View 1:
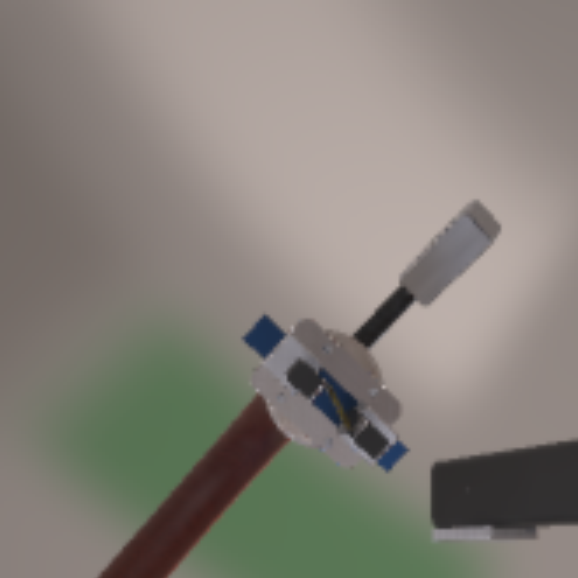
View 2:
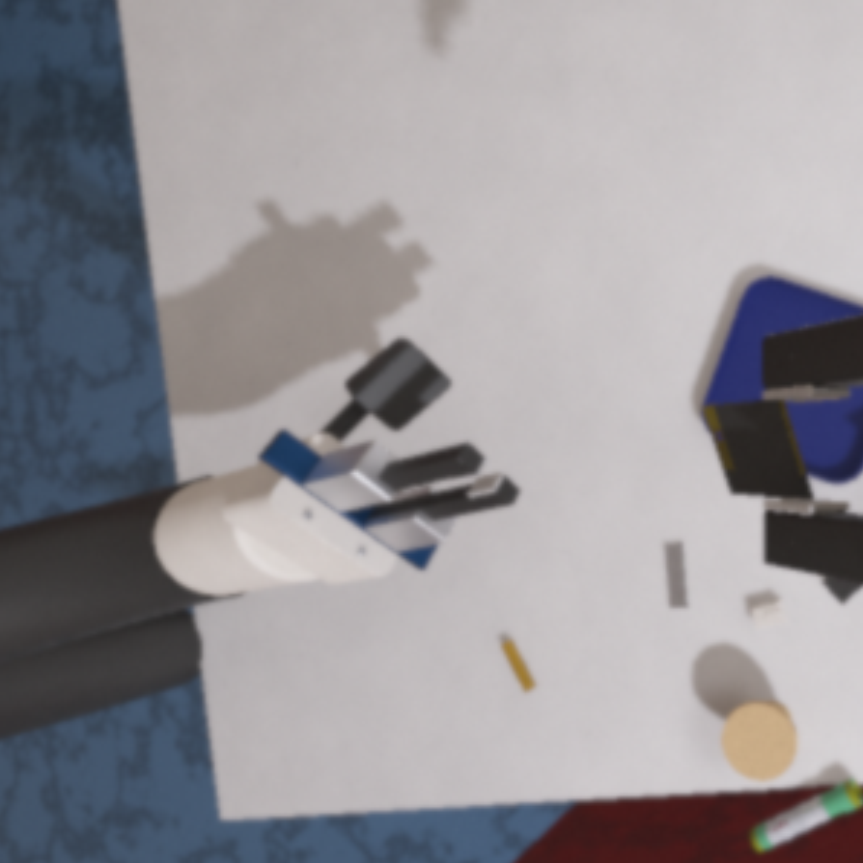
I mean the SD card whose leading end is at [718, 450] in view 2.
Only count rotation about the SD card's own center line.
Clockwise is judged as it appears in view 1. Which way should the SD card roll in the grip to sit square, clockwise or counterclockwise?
Counterclockwise
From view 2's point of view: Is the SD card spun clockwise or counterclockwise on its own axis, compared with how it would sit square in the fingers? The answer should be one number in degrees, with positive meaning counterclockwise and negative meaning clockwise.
21
